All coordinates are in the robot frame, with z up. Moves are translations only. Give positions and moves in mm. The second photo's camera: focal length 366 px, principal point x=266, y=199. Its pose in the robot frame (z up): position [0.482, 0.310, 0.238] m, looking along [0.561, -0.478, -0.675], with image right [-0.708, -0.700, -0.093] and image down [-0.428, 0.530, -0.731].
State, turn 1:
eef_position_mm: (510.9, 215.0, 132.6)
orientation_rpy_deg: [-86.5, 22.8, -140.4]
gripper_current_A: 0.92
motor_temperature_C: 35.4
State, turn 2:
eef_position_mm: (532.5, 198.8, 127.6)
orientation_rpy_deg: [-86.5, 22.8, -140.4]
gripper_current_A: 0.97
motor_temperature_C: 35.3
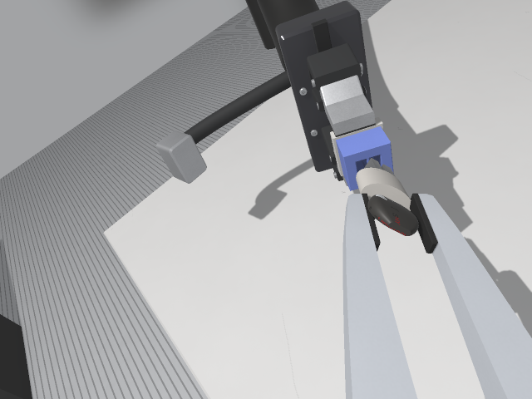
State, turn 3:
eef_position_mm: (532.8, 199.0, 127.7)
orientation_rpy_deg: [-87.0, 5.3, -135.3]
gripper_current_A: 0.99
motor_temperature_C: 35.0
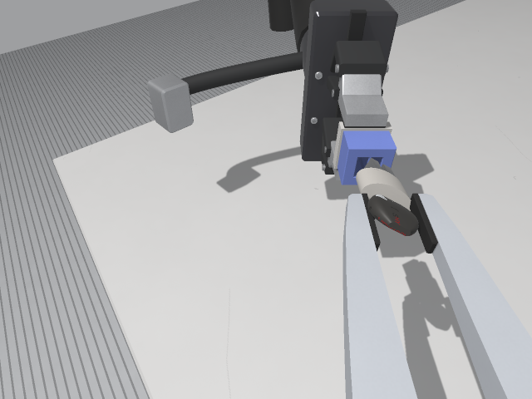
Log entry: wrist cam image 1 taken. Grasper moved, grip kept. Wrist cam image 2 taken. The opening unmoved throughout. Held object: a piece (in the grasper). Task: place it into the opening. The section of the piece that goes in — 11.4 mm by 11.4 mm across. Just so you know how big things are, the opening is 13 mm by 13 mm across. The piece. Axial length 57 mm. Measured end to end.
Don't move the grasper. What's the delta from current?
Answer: (0.0, 0.0, 0.0)
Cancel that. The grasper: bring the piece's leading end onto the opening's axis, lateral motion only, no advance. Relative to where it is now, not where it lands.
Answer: (0.3, 0.3, -5.5)
